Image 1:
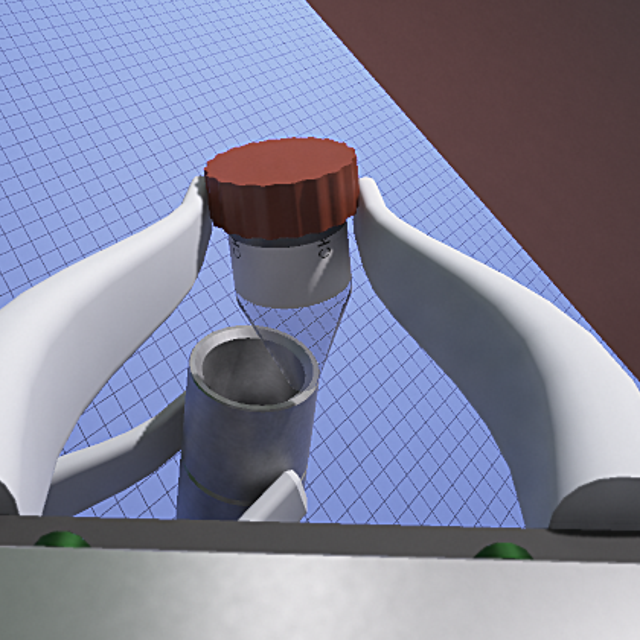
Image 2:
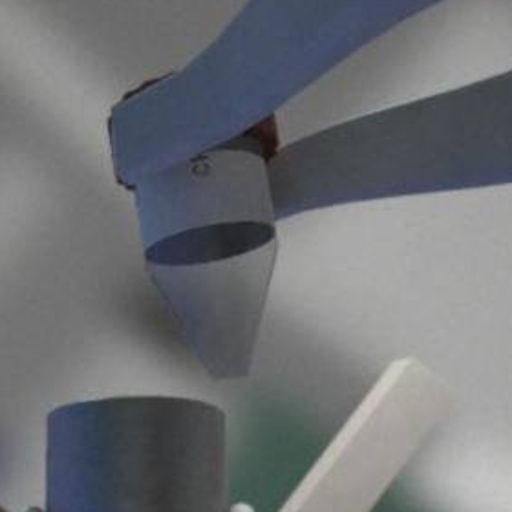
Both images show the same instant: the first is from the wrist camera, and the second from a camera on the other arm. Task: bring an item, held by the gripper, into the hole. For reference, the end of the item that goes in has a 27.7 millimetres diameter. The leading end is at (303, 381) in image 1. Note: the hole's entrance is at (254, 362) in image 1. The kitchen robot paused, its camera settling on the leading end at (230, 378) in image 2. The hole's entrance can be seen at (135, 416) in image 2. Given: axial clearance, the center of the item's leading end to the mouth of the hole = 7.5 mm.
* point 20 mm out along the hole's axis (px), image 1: (261, 296)
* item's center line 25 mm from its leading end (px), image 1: (293, 288)
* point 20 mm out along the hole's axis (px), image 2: (134, 323)
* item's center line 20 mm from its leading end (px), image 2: (215, 283)
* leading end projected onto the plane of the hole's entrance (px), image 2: (232, 414)
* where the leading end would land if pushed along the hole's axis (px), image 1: (300, 407)
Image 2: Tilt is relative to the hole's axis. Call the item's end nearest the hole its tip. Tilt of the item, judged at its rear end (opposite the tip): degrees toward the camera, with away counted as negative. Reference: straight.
10°
